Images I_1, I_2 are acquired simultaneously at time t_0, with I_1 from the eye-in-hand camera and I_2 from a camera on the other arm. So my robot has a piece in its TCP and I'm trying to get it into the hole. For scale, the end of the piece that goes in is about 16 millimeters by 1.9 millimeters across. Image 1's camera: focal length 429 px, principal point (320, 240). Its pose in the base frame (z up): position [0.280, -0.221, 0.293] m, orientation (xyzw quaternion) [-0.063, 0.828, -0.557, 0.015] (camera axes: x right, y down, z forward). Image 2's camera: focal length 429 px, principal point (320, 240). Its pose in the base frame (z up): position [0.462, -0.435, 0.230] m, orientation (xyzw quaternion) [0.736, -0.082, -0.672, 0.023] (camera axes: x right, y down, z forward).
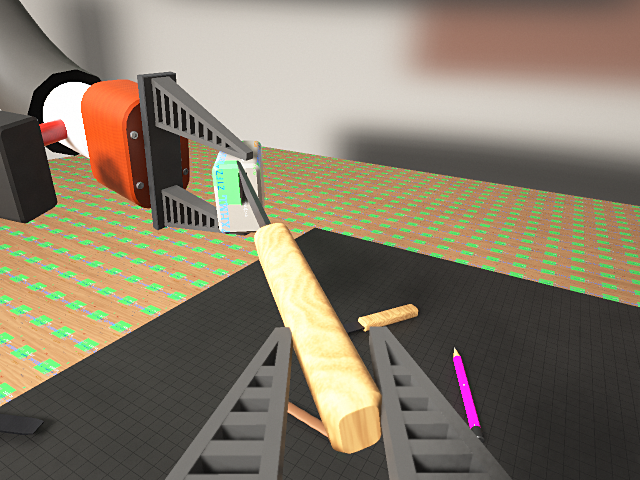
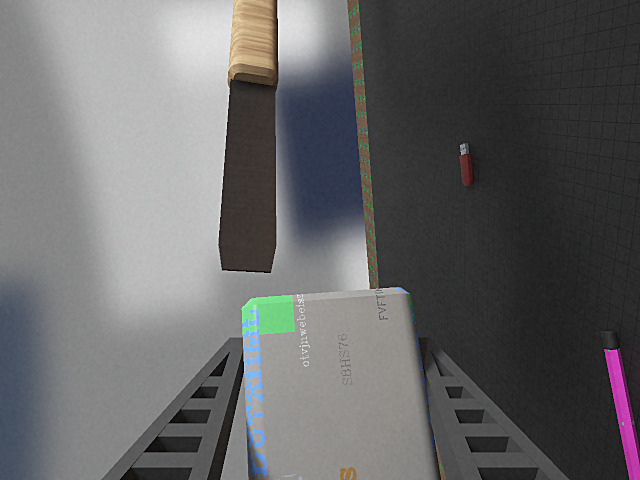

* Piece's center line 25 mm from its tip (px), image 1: (248, 191)
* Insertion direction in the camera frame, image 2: [0.09, 0.95, -0.31]

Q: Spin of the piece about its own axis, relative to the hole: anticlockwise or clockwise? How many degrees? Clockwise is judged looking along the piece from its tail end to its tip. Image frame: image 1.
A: 9° anticlockwise

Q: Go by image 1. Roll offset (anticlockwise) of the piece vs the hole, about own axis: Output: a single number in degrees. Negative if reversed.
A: 9
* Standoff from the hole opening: 10 mm

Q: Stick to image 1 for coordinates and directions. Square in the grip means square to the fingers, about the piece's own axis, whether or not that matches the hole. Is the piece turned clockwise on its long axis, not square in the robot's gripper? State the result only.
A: No
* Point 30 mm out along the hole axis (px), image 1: (240, 210)
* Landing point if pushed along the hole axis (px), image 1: (241, 166)
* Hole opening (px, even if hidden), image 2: (296, 304)

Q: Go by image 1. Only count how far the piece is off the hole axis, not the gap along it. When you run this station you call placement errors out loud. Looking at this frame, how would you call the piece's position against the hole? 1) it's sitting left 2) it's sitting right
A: 1

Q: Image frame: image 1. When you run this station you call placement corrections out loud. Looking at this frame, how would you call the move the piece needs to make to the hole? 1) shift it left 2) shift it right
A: 2

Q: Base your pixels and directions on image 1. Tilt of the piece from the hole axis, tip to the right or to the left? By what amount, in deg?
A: 13° left

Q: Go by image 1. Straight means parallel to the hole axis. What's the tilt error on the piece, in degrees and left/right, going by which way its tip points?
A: 13° left

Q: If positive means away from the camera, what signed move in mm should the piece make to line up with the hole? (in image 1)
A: +12 mm
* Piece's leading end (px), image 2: (246, 270)
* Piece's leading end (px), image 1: (240, 172)

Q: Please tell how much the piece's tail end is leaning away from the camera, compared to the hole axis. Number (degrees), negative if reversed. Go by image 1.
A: 0
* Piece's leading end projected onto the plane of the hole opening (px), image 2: (248, 308)
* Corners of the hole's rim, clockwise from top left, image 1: (237, 172), (246, 172), (249, 205), (240, 205)
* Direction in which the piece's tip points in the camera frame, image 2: [0.06, 0.86, -0.51]
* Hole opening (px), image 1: (243, 189)
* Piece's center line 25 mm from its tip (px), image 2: (249, 196)
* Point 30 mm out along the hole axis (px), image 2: (288, 201)
